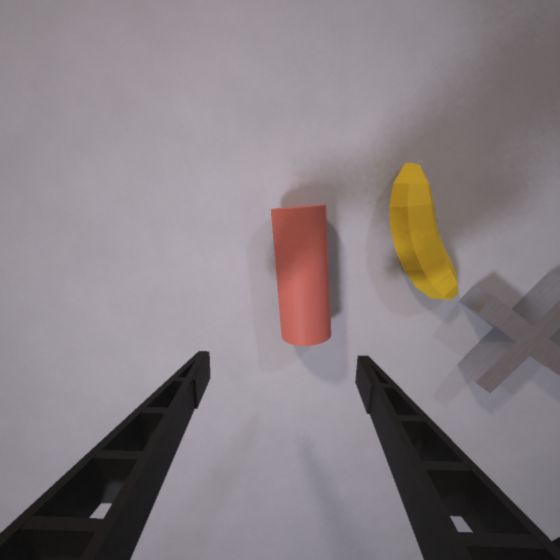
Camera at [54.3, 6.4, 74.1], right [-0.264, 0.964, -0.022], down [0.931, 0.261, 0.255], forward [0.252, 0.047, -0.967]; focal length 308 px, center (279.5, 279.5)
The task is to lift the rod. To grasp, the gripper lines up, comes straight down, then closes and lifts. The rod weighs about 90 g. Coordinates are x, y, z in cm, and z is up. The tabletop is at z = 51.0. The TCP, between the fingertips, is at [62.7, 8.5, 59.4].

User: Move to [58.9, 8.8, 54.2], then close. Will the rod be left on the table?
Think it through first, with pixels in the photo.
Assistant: Open fingertips: [244, 275] and [361, 278]
Their height above the table: 3.2 cm
Way in: clear.
The fingers overlap it by 0.5 cm from their tips.
They meet a corner or a slope.
That's too steep for friction to hold.
Answer: Yes.
